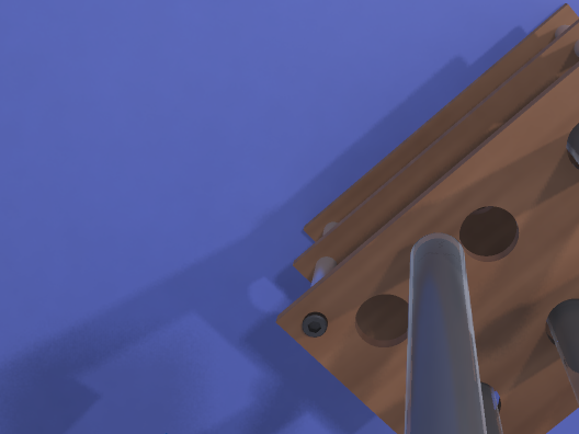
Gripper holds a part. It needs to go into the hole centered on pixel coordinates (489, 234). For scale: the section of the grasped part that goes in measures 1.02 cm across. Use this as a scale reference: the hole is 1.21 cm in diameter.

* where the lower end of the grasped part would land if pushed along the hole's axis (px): [434, 237]
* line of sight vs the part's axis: 27.0 degrees
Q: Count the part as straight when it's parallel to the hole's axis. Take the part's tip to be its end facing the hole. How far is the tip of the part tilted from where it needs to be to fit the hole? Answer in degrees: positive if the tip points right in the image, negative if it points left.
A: +2.2°
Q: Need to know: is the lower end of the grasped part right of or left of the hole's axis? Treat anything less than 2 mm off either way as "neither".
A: left
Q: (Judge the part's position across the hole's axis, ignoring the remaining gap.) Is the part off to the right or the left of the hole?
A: It's off to the left.
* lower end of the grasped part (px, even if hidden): [437, 255]
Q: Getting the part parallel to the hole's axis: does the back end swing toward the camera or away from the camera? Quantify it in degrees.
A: 0.5 degrees toward
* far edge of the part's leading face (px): [442, 276]
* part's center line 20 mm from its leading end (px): [439, 313]
